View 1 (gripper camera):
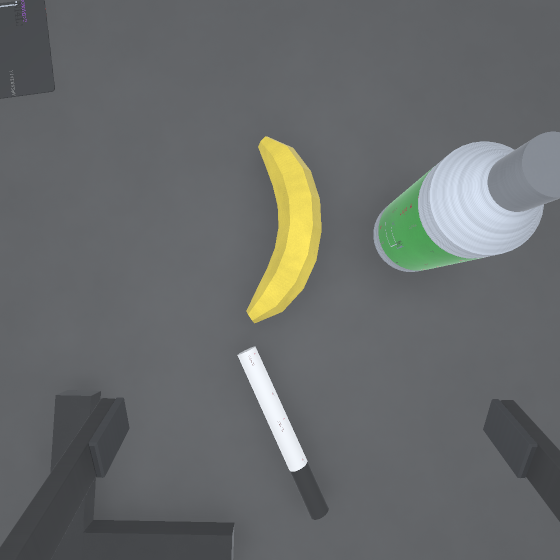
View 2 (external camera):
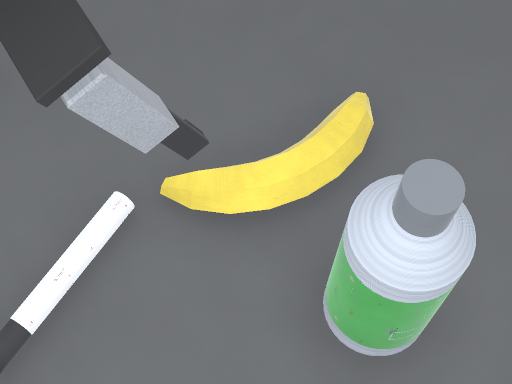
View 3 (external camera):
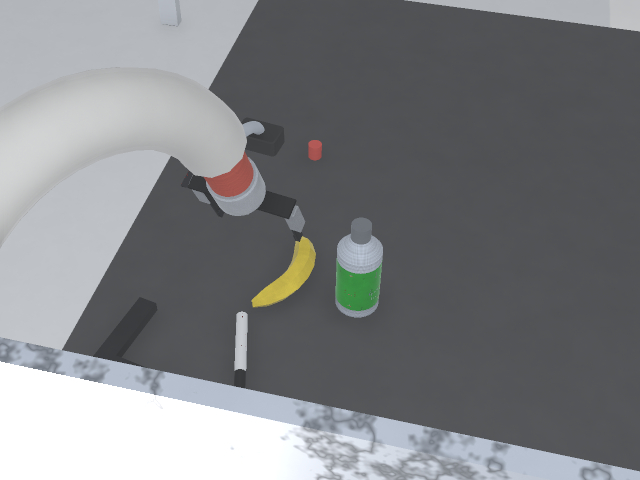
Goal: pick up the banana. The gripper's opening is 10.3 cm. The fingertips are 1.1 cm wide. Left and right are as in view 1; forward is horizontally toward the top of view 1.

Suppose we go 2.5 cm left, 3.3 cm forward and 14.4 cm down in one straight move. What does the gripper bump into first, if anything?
Nothing
